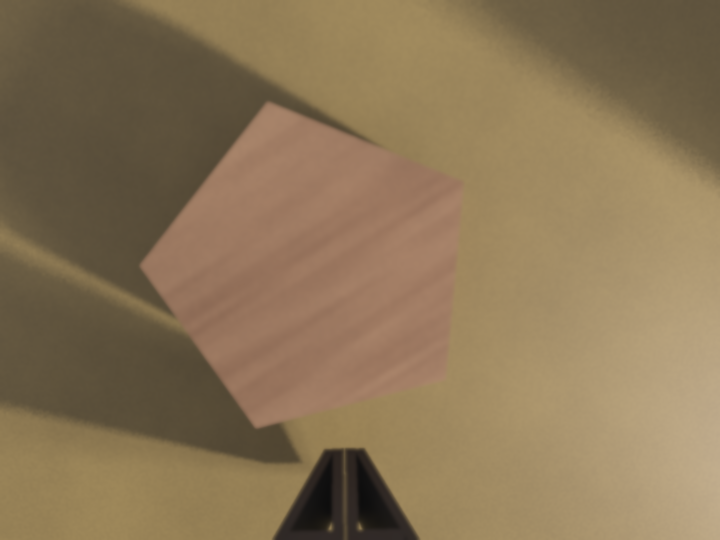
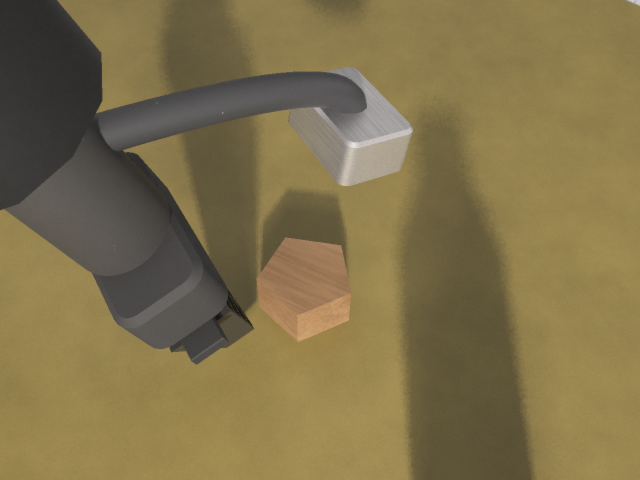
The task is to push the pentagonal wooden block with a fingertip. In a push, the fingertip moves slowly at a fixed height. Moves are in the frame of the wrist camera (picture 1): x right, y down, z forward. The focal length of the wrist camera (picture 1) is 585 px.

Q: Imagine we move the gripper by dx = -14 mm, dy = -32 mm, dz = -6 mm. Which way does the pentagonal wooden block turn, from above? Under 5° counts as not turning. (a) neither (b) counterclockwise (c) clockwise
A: c

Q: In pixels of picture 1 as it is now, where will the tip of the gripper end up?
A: (270, 321)

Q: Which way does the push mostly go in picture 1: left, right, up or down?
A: up
